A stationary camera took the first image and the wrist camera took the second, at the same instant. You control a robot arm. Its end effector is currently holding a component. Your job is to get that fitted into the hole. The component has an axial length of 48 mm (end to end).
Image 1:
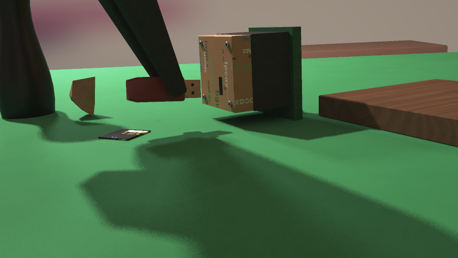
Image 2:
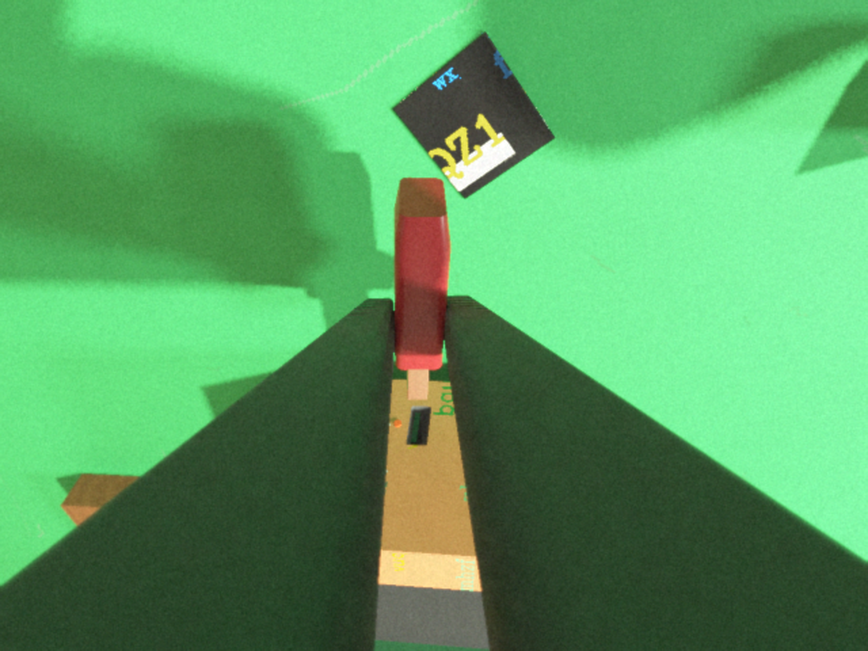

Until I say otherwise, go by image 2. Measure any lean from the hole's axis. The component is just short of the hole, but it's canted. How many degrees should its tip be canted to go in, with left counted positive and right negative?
-3°
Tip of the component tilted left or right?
Left
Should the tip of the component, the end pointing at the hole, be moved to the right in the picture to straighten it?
Yes
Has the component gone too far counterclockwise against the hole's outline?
Yes
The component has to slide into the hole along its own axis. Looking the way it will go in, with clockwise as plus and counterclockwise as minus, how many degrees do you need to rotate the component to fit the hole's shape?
+8°
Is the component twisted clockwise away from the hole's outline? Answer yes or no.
No
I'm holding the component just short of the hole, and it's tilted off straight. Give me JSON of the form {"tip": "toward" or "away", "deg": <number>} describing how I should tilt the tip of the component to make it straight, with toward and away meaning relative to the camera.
{"tip": "toward", "deg": 5}
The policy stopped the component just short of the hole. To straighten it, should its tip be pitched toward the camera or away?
Its tip should be pitched toward the camera.
